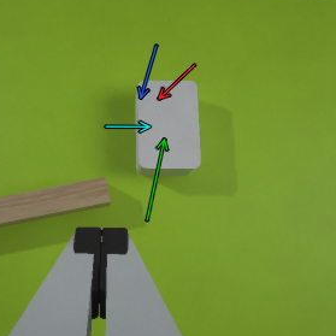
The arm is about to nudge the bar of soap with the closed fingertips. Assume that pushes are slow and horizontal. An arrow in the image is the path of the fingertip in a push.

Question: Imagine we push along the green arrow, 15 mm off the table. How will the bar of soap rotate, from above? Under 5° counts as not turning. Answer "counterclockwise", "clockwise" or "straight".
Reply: straight
